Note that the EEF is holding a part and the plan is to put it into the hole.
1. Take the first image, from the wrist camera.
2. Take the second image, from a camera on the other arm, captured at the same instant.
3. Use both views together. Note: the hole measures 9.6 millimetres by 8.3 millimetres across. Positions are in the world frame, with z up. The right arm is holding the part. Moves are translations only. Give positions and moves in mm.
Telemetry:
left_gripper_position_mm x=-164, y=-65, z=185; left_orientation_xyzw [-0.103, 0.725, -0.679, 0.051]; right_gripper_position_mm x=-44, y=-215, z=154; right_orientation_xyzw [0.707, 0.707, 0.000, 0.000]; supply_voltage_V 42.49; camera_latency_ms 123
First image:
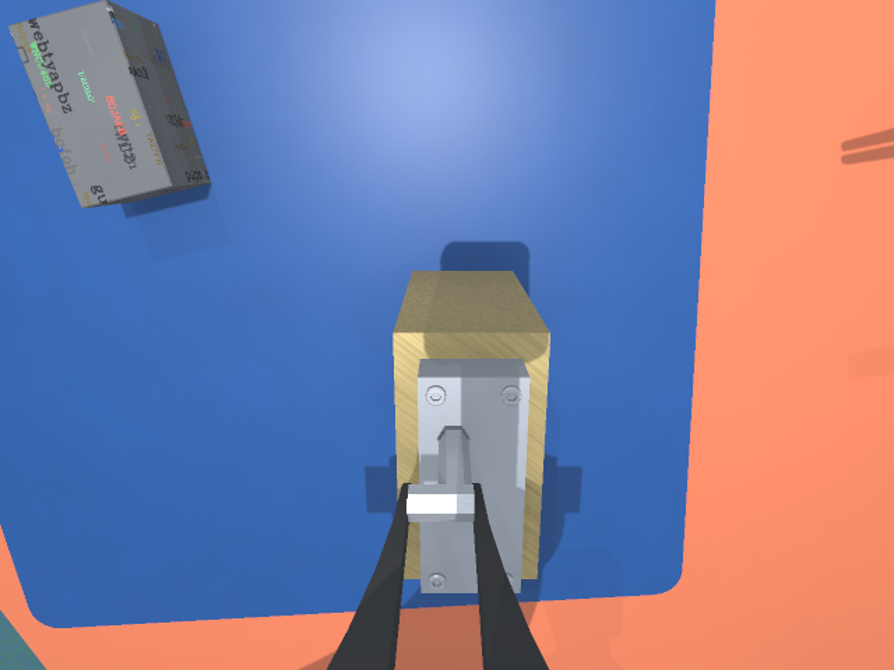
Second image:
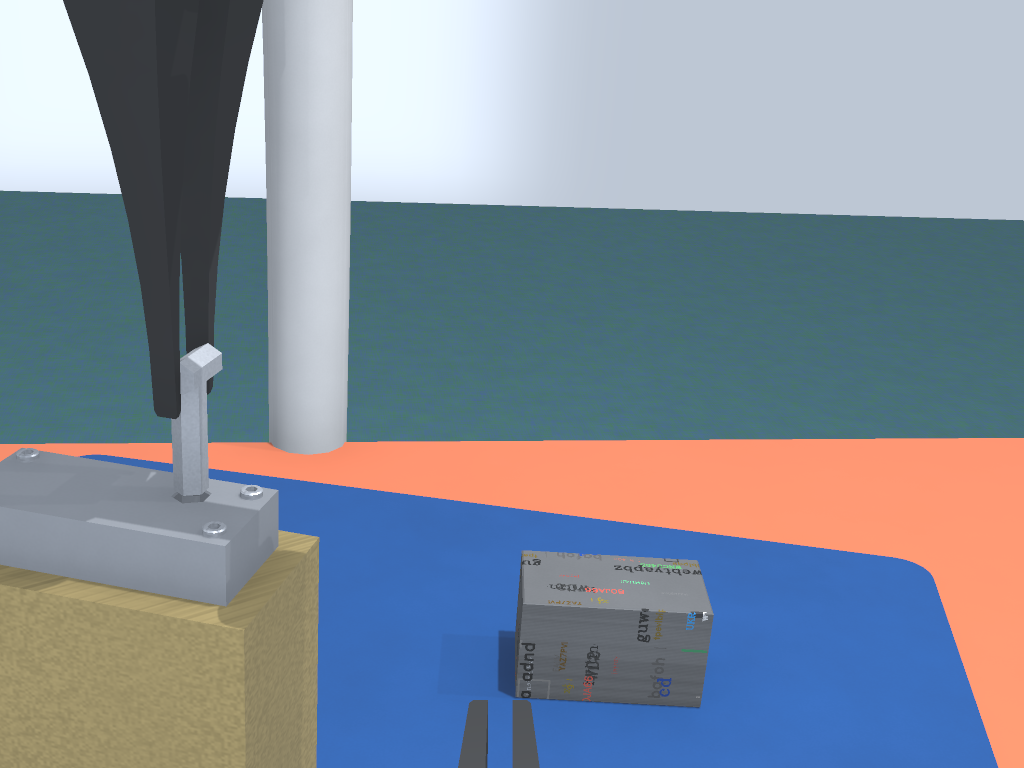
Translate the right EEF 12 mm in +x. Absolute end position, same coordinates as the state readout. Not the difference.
x=-32, y=-215, z=154
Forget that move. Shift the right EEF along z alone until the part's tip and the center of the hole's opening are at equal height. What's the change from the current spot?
x=0, y=0, z=-1
